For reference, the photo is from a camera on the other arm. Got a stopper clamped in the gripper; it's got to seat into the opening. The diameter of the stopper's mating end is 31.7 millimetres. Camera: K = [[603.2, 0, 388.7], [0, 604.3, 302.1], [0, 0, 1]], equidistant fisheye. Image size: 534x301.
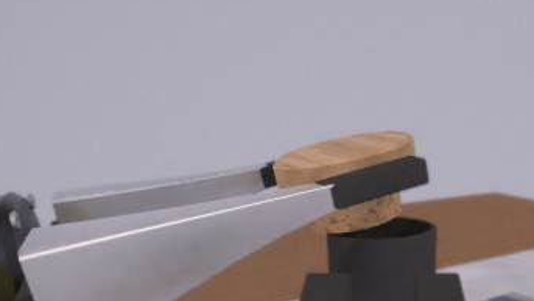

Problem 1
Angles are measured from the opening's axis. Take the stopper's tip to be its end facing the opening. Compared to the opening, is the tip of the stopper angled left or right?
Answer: Right.

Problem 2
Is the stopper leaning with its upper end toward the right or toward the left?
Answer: Its upper end is leaning toward the left.

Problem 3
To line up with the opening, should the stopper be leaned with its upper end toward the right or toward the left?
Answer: Its upper end should be leaned toward the right.

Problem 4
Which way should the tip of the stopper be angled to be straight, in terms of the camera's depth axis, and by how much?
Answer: Toward the camera, 4.9°

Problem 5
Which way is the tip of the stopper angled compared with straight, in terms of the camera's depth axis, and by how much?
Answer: Away from the camera, 4.9°

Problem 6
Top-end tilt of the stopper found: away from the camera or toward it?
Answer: The top end is tilted 4.9° toward the camera.

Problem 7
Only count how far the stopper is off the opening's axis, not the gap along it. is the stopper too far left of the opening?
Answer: yes
